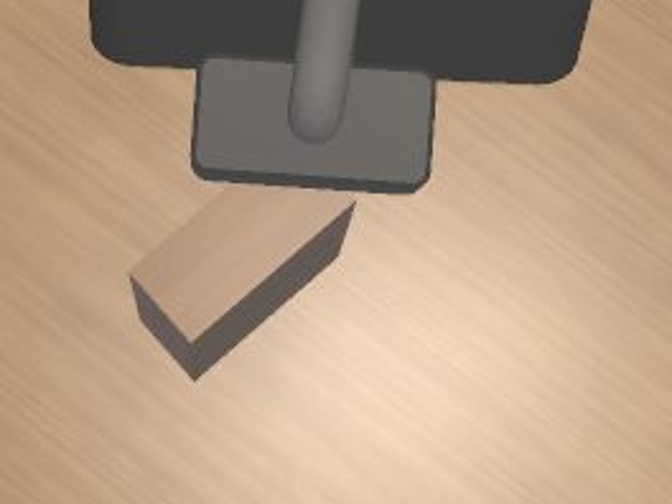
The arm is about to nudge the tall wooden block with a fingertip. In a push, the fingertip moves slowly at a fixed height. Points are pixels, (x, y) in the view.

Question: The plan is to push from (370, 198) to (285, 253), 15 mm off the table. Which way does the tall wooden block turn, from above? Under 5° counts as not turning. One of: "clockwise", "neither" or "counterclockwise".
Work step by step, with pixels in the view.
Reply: In the view, it goes mostly left.
The center of mass is at (241, 263). Projected to the push's height, it's at (239, 281).
The push's line passes through the center of mass.
Pushing left, through the center of mass, slides it with almost no turn.
Answer: neither
